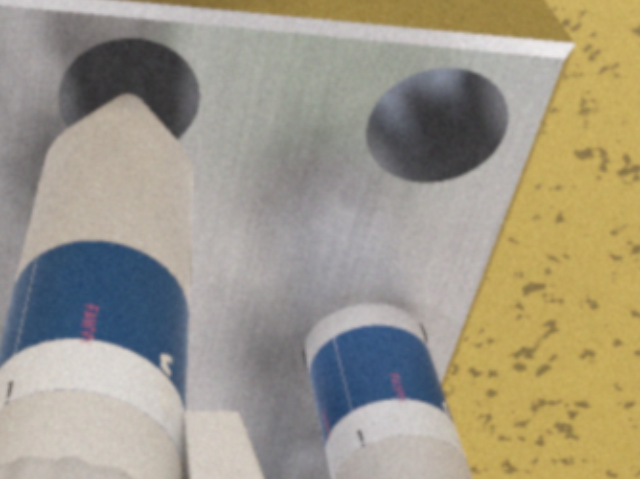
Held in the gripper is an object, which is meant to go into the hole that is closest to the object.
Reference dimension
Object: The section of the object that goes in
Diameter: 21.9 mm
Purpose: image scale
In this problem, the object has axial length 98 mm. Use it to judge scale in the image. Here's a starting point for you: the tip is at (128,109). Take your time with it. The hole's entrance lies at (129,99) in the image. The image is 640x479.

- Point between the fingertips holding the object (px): (63,441)
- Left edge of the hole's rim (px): (58,102)
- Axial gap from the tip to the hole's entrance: 2.2 mm
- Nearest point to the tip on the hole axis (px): (129,106)
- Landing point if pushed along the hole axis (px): (127,101)
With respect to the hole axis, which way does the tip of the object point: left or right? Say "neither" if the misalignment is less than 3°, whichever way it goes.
Right
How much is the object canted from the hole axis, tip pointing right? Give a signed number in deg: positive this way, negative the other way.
6
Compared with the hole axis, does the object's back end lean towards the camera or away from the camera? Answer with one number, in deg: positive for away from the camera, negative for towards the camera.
-3
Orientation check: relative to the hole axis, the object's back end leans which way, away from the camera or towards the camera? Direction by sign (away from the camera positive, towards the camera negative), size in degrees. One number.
-3
